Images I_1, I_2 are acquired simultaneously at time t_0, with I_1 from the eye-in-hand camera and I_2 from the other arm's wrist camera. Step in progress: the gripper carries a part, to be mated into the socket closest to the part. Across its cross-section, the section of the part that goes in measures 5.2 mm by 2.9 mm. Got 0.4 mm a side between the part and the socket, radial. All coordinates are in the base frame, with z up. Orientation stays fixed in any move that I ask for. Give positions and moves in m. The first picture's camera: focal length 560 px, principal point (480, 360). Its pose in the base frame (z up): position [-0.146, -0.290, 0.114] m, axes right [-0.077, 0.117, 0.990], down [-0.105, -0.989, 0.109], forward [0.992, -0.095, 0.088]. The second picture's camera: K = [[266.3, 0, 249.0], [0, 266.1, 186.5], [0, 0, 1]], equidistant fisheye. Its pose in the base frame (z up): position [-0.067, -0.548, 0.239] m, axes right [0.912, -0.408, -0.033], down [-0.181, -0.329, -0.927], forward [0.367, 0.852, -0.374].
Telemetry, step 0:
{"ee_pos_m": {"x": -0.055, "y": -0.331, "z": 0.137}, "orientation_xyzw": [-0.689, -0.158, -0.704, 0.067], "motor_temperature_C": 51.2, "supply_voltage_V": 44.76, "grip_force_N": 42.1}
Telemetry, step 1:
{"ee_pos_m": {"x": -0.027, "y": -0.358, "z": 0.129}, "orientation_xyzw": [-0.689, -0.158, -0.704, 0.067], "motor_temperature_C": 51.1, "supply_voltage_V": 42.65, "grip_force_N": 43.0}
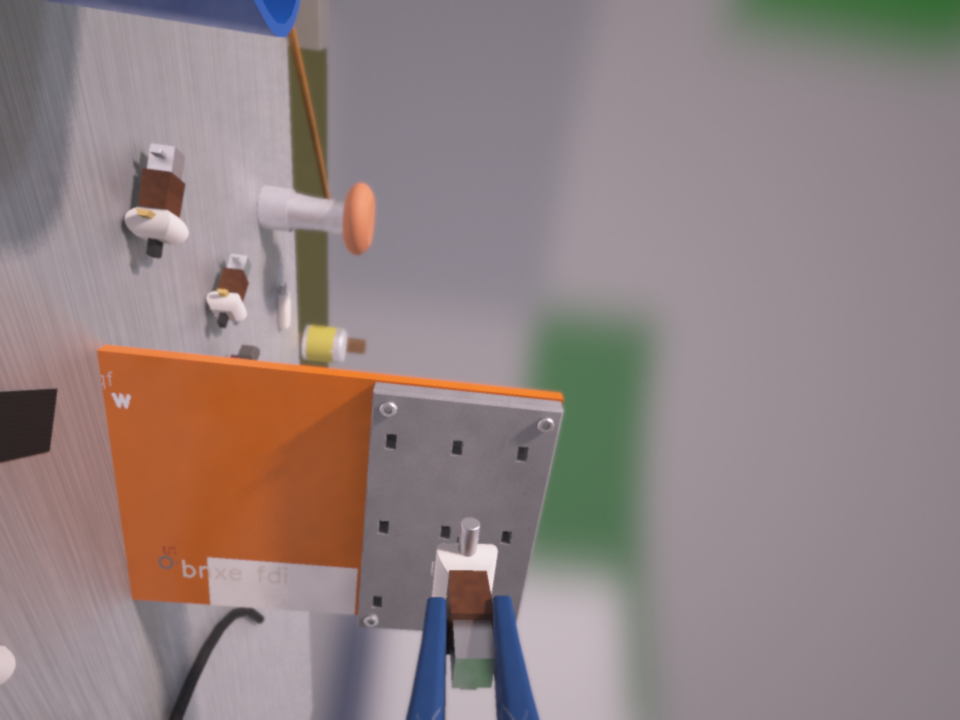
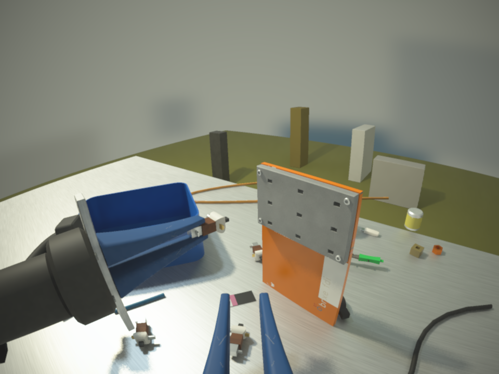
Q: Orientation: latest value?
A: [-0.689, -0.158, -0.704, 0.067]

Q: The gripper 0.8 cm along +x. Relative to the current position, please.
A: {"x": 0.008, "y": 0.000, "z": 0.000}

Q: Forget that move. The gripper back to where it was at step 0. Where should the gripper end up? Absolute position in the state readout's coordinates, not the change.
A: {"x": -0.055, "y": -0.331, "z": 0.137}

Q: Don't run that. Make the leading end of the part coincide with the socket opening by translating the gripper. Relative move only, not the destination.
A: {"x": 0.048, "y": 0.013, "z": -0.001}
